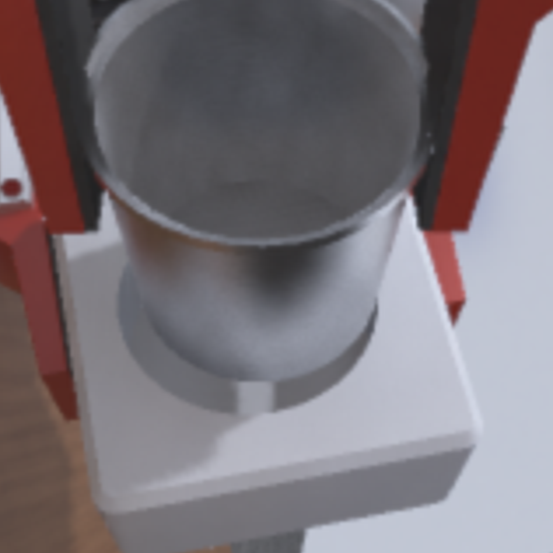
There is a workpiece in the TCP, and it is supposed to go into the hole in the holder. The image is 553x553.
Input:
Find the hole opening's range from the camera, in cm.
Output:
16.4 cm
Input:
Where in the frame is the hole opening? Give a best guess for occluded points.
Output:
[247, 297]
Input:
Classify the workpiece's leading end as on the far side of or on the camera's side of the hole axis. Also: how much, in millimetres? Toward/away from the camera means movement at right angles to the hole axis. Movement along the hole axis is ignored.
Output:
far side, 1.1 mm
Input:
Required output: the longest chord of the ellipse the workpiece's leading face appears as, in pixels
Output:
238 px
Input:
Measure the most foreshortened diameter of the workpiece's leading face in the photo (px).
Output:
200 px
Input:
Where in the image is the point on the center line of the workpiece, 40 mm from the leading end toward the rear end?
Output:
[257, 96]
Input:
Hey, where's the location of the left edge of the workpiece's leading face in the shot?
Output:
[139, 279]
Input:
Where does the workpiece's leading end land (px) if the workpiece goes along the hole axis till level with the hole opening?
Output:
[259, 292]
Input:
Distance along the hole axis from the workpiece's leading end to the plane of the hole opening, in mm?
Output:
4.9 mm
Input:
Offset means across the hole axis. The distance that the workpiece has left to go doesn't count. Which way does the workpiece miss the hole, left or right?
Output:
right
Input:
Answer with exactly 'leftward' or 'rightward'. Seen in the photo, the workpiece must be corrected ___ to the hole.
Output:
leftward
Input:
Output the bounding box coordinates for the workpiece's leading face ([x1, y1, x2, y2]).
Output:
[139, 180, 377, 381]
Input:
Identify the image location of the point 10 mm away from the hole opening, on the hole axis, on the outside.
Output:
[246, 264]
